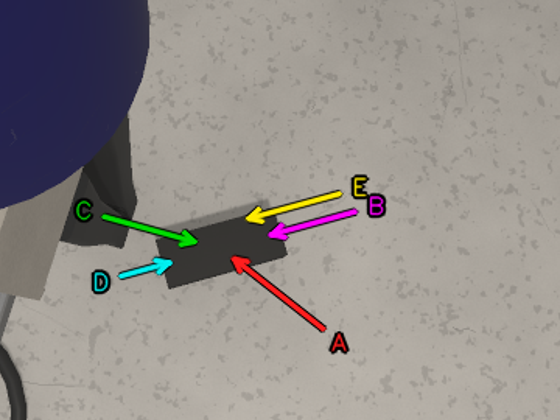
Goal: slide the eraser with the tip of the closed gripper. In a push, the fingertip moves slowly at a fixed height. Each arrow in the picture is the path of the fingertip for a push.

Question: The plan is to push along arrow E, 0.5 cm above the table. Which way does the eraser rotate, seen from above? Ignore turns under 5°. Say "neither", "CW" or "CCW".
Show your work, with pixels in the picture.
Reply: The push goes from (339, 193) to (248, 218).
In the picture, it goes mostly left.
The center of mass is at (220, 248).
The push's line passes above the center of mass.
Pushing left, above the center of mass, turns it counterclockwise.
Answer: CCW
